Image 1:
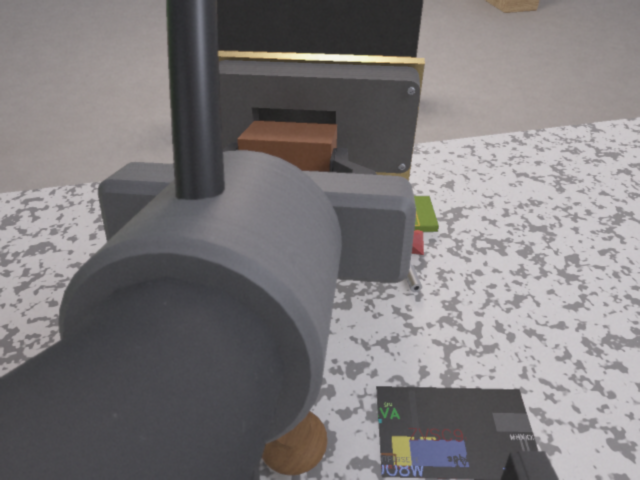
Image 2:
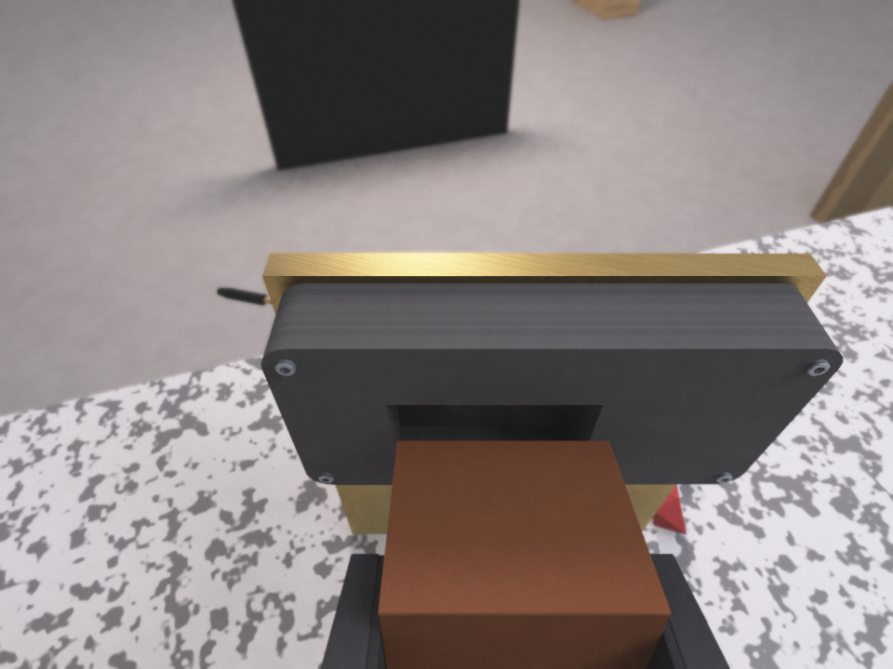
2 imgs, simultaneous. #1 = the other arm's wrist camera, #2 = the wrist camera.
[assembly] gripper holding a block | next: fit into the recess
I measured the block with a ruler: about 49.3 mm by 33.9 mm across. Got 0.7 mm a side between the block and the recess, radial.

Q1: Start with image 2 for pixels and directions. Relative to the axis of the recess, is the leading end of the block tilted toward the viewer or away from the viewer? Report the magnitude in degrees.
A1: away, 14°
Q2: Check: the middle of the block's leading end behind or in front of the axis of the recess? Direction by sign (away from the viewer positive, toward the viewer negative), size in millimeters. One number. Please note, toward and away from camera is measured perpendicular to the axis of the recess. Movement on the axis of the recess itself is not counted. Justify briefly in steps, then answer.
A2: Image 2: leading end at [498, 488], recess at [490, 443]
Image 1: leading end at [295, 150], recess at [294, 135]
Let g be the gap along the axis, d the offset away from image 2's camera, and s the offset to the right in image 2
s ≈ 1.5 mm
In image 2 it looks 11.2 mm out along the axis: 0.87 g + 0.5 d = 11.2
In image 1 it looks 8.2 mm out along the axis: 0.51 g + 0.8 d - 0.33 s = 8.2
Solving: g = 10.5 mm, d = 4.2 mm
Answer: 4.2
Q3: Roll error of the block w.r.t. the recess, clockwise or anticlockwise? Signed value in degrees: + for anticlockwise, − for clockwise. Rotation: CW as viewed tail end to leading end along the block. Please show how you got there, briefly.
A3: Across its leading end, its midline runs from [400, 488] to [597, 488]
Matched to the recess, that would run from [400, 488] to [597, 488]
So it's rolled about 0°
Answer: 0
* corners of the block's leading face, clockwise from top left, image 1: [254, 120], [337, 124], [335, 179], [256, 175]
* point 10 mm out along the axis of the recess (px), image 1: [292, 144]
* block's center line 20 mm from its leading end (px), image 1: [290, 160]
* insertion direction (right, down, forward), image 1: [0.11, -0.65, 0.75]
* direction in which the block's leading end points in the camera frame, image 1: [0.10, -0.45, 0.89]
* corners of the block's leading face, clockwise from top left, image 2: [397, 440], [609, 440], [587, 531], [403, 531]
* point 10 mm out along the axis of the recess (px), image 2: [492, 479]
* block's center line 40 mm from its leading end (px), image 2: [517, 660]
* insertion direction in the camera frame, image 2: [0.00, -0.74, 0.67]
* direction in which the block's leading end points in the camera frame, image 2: [0.00, -0.55, 0.83]
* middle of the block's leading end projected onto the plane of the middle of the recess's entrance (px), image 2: [496, 451]
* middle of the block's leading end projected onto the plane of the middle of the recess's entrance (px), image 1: [298, 141]
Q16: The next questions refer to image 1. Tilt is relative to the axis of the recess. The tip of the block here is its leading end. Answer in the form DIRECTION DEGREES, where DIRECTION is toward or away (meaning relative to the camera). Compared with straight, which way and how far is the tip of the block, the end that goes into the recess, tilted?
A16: away 14
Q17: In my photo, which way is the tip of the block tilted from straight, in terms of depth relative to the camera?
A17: Away from the camera
